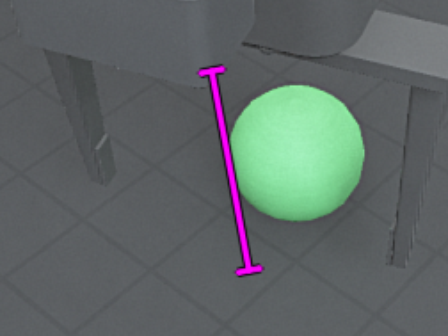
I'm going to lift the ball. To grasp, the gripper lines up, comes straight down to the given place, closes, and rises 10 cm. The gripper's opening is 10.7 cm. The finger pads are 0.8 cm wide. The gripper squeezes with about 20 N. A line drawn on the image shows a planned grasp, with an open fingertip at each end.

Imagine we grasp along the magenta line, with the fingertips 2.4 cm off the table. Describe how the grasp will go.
A finger catches its edge, and pushes it aside.
